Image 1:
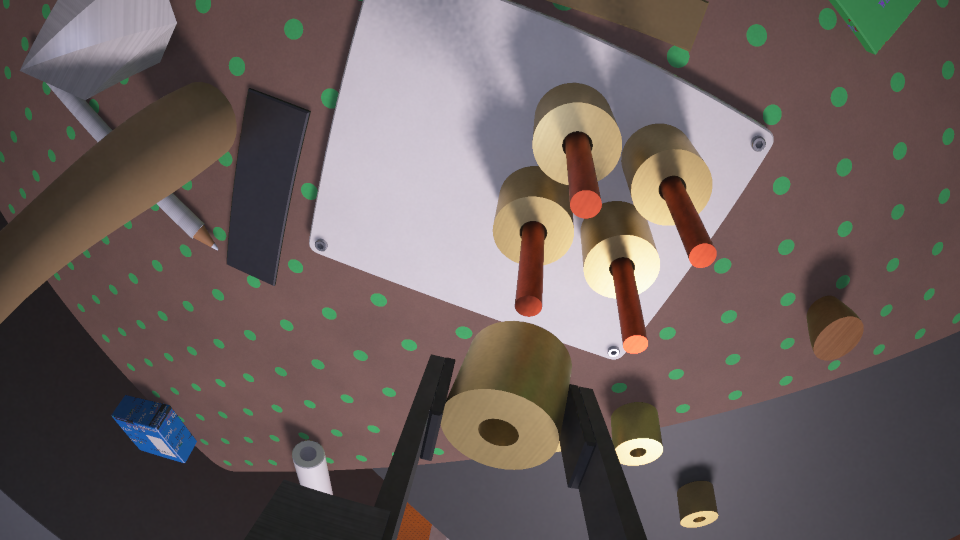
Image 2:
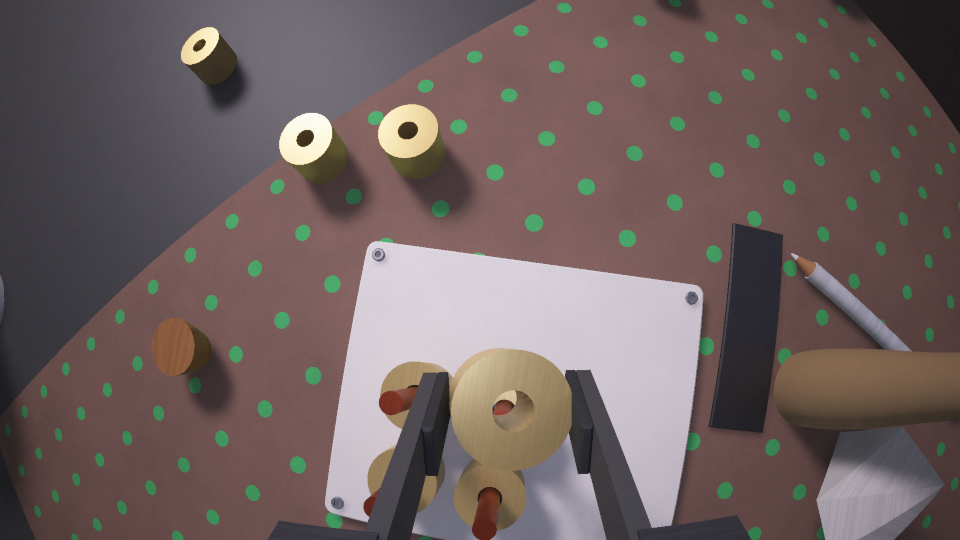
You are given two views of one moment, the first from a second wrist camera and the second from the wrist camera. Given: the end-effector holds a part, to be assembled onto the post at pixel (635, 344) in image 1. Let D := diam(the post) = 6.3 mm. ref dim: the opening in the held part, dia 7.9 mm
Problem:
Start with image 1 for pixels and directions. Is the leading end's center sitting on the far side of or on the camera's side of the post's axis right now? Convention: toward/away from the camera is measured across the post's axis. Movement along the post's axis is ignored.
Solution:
Camera's side
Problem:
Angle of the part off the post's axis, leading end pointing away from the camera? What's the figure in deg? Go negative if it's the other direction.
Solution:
6
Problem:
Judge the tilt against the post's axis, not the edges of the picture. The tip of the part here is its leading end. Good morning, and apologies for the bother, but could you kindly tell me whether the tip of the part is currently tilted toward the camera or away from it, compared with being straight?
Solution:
Away
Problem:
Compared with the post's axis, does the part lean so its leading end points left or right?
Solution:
Right
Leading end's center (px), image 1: (519, 362)
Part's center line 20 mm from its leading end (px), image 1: (499, 429)
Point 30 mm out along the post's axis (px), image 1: (649, 447)
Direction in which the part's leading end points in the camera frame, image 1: [0.26, -0.48, 0.84]
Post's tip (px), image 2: (390, 403)
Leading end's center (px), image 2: (499, 398)
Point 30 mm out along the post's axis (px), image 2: (353, 412)
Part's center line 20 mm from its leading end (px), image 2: (512, 410)
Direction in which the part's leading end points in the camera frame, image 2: [-0.08, 0.16, 0.98]
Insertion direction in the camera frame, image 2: [0.07, 0.22, 0.97]
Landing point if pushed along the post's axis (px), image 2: (500, 395)
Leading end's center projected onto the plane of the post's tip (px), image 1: (522, 327)
